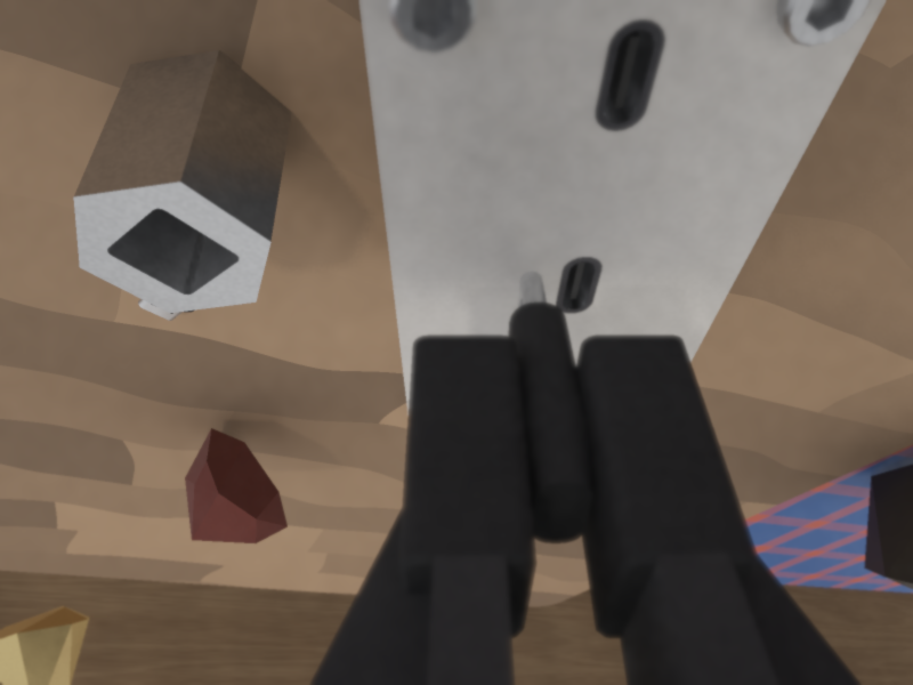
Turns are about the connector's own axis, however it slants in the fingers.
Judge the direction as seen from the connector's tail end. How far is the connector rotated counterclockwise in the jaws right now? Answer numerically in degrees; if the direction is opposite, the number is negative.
0
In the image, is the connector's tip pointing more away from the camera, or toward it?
Away
